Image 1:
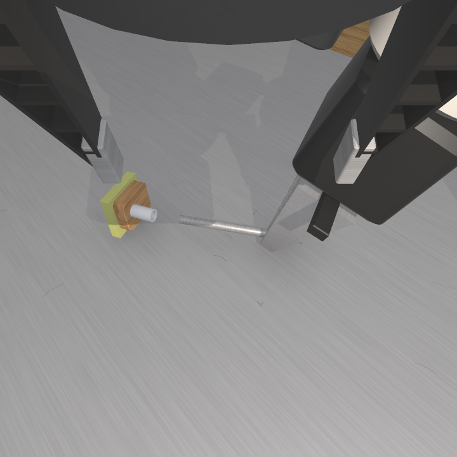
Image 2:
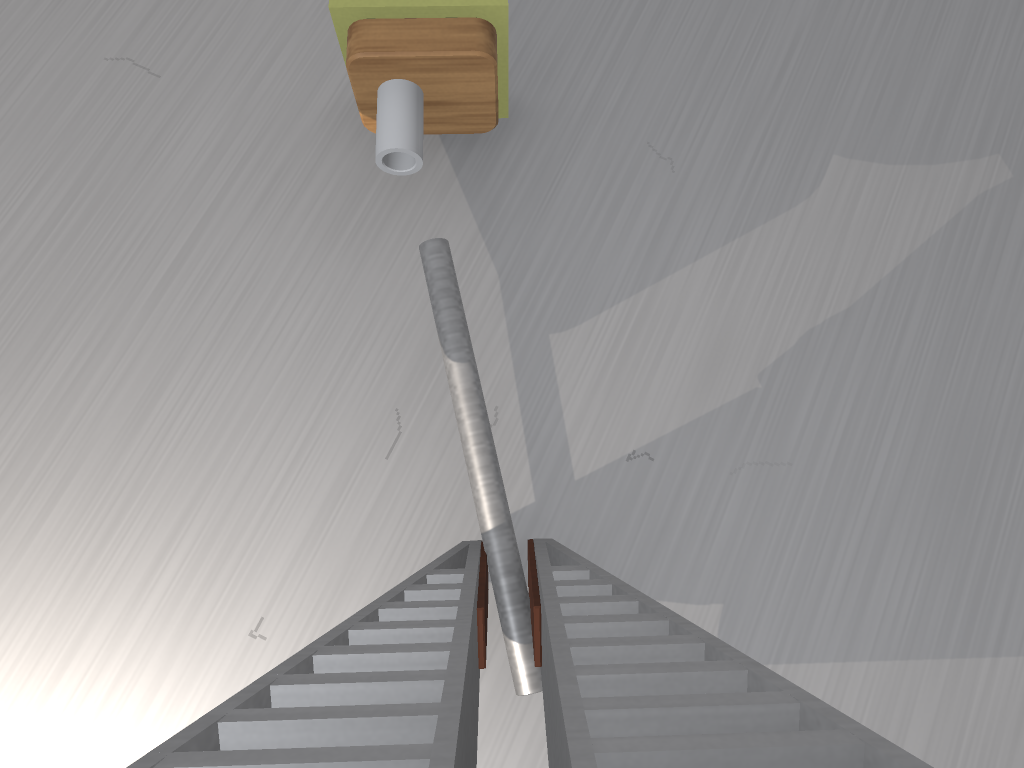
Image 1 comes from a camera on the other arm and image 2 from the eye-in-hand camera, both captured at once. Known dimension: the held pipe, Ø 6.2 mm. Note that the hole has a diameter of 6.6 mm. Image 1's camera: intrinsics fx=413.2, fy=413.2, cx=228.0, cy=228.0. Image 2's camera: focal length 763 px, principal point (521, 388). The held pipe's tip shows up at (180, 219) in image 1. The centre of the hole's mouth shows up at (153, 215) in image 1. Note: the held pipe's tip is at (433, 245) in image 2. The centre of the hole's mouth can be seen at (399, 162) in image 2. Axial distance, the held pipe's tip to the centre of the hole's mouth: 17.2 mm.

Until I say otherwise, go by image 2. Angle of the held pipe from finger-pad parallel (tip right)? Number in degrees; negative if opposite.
-12
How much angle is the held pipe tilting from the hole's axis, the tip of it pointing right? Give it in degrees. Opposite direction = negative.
-12
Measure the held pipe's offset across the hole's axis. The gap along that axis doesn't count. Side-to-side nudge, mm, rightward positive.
-7.2 mm
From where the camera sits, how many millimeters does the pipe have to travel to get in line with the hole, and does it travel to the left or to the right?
7.2 mm, to the left
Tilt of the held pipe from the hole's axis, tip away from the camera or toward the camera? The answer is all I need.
toward
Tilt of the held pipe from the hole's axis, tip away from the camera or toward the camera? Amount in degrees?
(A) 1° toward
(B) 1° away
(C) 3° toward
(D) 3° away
C
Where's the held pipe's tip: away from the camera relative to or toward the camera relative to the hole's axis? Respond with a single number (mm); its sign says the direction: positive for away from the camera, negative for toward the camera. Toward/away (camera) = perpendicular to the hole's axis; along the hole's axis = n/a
+2.8
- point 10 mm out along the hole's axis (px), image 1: (165, 219)
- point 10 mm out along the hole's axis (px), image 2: (398, 205)
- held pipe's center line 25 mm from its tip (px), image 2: (459, 360)
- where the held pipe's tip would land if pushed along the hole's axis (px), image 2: (434, 171)
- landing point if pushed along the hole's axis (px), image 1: (159, 213)
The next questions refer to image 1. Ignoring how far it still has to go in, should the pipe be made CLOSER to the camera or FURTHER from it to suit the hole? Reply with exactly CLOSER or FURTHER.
CLOSER
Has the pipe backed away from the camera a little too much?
Yes
